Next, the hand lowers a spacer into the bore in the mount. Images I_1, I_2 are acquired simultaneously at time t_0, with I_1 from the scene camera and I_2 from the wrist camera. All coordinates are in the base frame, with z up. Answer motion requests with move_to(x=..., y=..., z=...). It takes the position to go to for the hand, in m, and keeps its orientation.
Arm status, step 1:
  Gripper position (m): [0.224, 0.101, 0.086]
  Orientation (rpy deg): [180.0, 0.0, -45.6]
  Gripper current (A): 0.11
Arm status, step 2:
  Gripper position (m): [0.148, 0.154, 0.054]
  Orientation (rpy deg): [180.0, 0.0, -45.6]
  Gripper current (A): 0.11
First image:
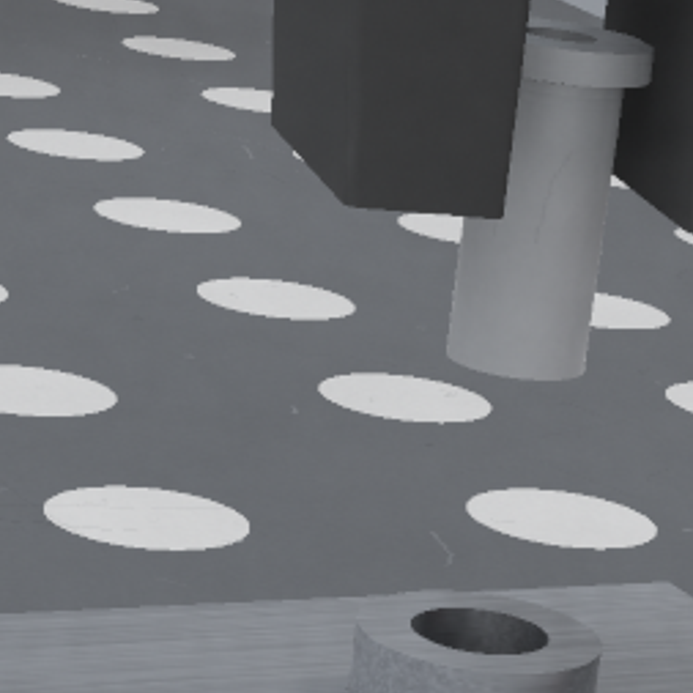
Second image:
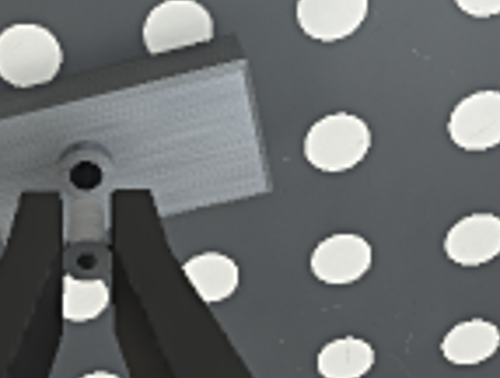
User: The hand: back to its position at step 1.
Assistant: move_to(x=0.224, y=0.101, z=0.086)

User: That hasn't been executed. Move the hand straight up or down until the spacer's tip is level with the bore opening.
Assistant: move_to(x=0.148, y=0.154, z=0.036)
